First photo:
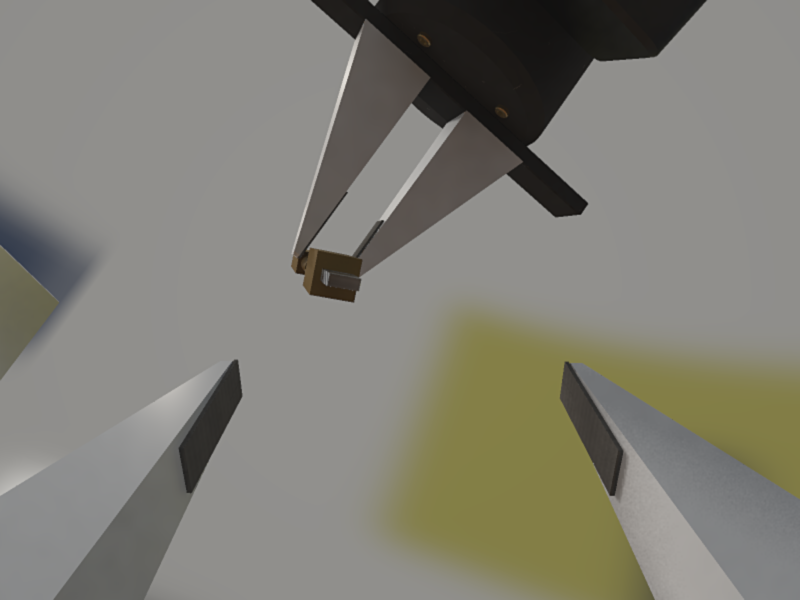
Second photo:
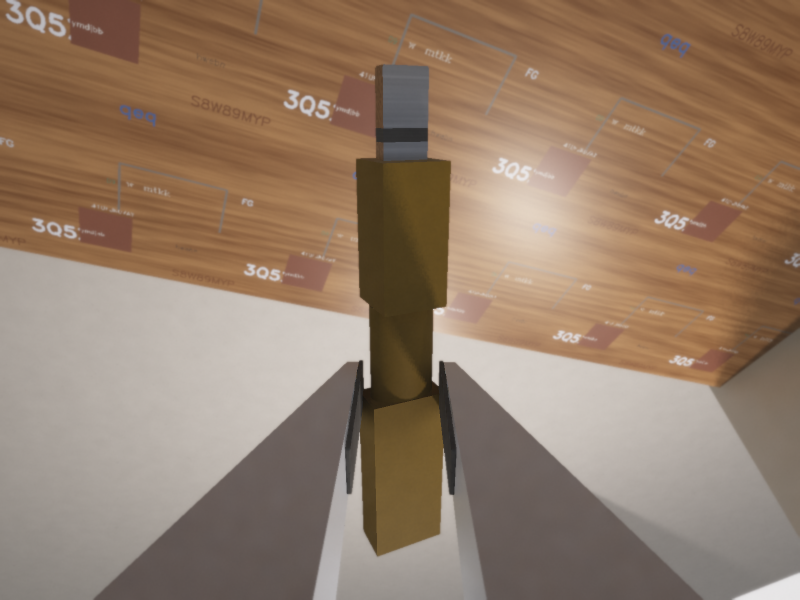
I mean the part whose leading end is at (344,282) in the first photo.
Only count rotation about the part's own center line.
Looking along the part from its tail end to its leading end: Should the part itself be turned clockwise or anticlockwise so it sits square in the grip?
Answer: anticlockwise
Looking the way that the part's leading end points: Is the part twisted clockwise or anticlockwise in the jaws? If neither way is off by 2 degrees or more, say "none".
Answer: clockwise
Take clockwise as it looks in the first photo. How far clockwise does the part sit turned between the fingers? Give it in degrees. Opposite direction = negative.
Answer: -25
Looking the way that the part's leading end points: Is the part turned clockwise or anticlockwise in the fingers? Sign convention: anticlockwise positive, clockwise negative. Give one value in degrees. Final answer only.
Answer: -25
